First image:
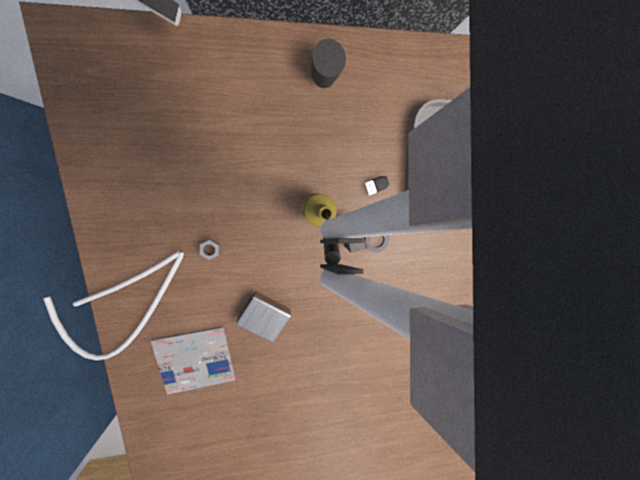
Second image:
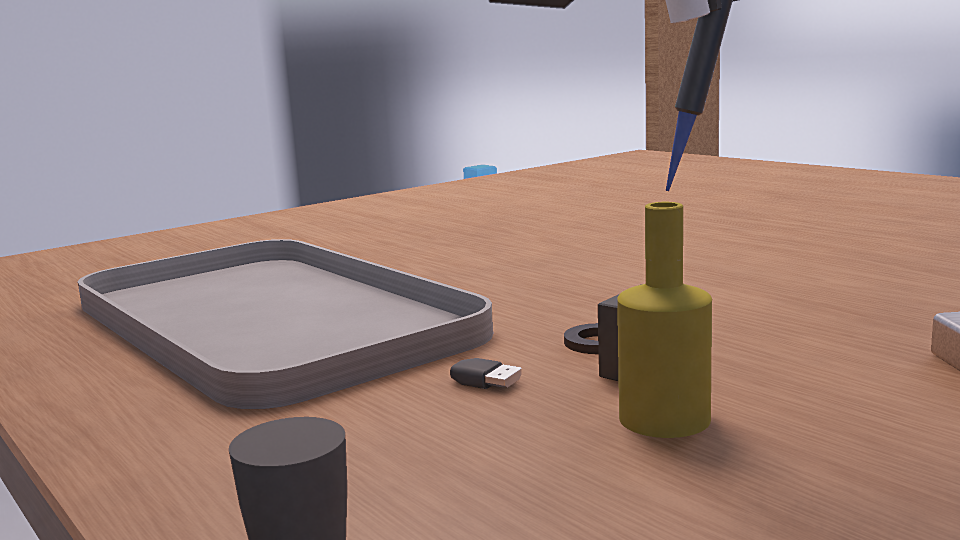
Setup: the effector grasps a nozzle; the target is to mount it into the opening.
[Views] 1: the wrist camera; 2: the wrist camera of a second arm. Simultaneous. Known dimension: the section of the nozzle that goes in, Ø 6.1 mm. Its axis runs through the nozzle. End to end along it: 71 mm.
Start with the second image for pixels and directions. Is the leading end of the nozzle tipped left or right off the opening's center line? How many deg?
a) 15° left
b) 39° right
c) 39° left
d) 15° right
a

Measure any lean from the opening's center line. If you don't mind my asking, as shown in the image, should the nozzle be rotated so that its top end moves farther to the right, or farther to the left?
Its top end should move 15° farther to the left.

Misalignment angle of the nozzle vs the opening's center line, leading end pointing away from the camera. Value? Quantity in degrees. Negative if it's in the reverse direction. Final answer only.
-6

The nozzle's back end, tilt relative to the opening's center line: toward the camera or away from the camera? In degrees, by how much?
away, 6°
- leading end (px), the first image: [327, 216]
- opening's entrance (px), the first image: [326, 213]
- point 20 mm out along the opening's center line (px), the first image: [330, 216]
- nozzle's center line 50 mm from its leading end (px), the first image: [330, 243]
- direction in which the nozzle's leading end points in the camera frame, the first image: [-0.02, -0.44, 0.90]
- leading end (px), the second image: [667, 190]
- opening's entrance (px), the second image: [663, 204]
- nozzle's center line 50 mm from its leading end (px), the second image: [706, 42]
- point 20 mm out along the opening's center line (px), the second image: [663, 145]
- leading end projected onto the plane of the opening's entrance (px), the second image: [667, 204]
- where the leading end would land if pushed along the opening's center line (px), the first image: [326, 215]
